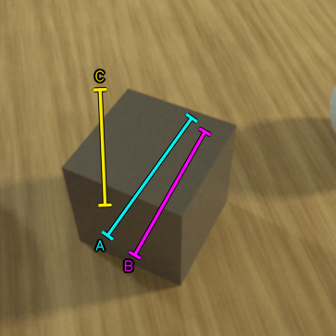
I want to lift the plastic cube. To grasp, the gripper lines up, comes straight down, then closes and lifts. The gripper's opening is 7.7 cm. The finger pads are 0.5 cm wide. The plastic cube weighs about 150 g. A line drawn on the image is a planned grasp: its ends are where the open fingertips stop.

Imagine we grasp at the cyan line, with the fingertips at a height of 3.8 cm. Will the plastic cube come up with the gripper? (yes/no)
yes
